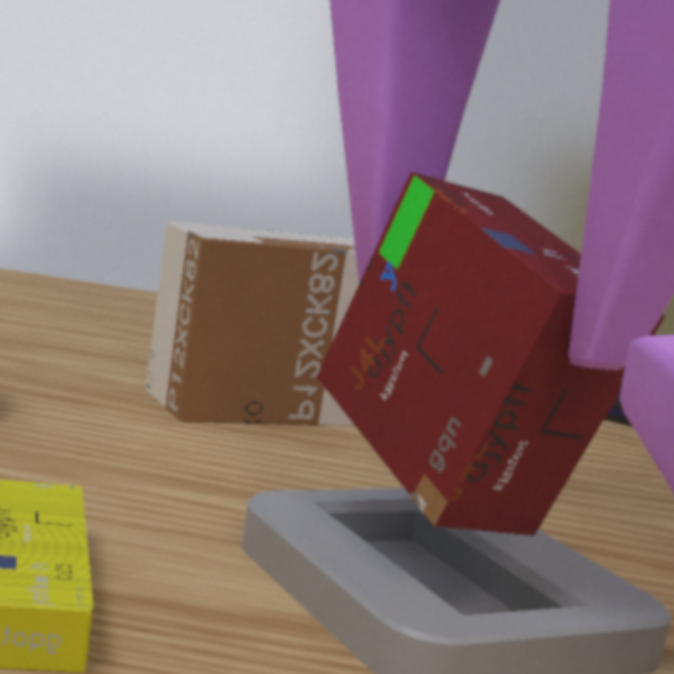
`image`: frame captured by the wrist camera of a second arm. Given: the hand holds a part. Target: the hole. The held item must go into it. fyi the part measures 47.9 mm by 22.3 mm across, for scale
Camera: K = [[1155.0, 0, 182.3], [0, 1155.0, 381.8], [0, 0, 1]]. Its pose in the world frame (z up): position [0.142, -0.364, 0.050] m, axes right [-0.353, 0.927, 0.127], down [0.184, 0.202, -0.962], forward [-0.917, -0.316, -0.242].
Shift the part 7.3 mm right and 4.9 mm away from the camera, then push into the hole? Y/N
No. Tilt the part's top 15 degrees left and 8 degrees away from the camera, pivoting on its bottom. Then make that move, and slide it straight in.
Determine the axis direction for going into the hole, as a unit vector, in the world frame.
[0.00, 0.00, -1.00]
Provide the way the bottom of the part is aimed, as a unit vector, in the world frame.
[-0.11, -0.28, -0.95]
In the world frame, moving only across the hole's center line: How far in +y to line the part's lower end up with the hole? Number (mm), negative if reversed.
+6.8
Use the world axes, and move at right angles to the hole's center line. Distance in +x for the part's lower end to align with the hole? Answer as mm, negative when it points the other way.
-5.6
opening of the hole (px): [439, 549]
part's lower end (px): [417, 452]
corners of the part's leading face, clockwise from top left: [315, 377], [404, 392], [534, 537], [433, 527]
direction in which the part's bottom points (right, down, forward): [-0.34, 0.84, 0.42]
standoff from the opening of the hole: 19.8 mm
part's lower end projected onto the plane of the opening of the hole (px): [399, 550]
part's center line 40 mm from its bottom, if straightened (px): [457, 240]
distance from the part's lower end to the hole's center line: 8.8 mm
